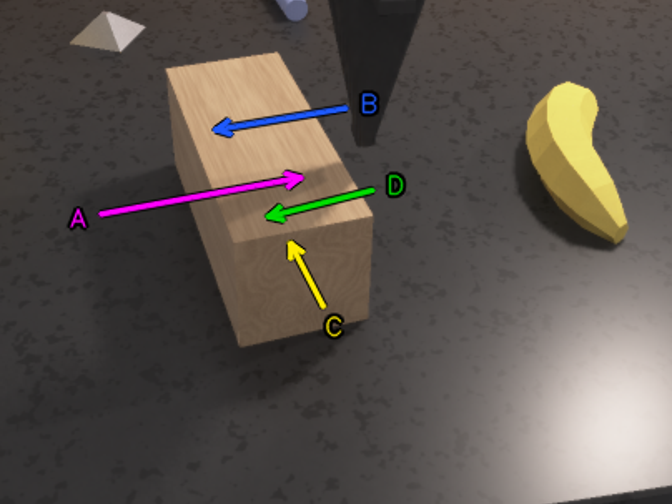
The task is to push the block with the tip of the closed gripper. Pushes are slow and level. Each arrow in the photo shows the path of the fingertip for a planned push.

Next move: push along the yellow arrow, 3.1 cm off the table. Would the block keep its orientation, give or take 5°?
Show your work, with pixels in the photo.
The push goes from [323, 306] to [290, 243].
In the photo, it goes mostly up.
The center of mass is at [260, 186].
The push's line passes through the center of mass.
Pushing up, through the center of mass, slides it with almost no turn.
Answer: Yes
